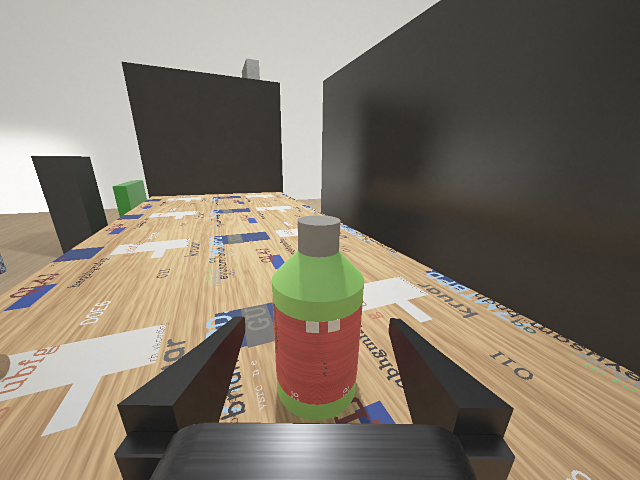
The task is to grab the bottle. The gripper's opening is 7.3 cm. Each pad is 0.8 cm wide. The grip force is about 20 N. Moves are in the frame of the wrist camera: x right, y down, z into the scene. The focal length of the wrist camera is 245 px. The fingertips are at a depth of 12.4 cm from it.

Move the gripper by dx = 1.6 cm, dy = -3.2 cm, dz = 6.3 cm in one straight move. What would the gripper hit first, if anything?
The bottle
